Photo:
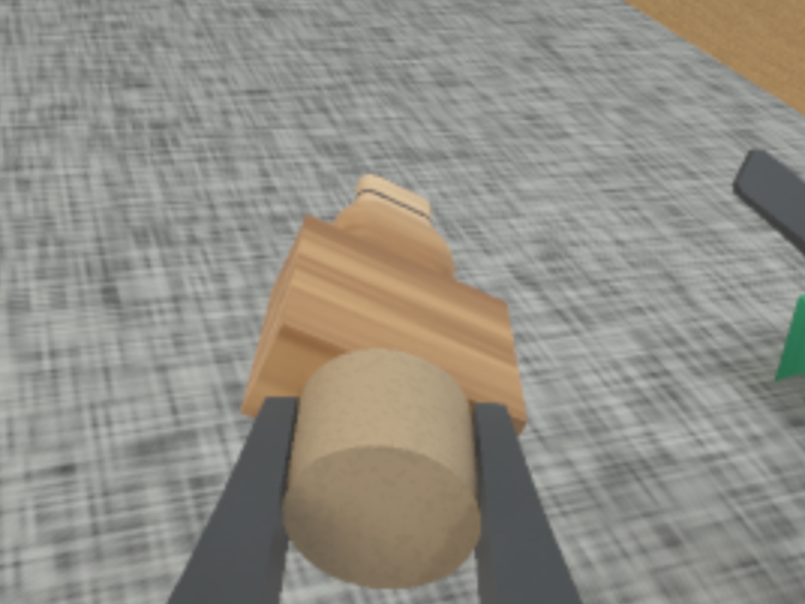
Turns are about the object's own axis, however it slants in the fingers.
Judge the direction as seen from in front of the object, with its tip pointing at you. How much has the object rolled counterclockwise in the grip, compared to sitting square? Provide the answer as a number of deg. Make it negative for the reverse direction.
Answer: 23
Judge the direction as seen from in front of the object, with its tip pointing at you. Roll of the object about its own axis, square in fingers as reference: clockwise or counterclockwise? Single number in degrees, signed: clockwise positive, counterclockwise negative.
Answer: -23
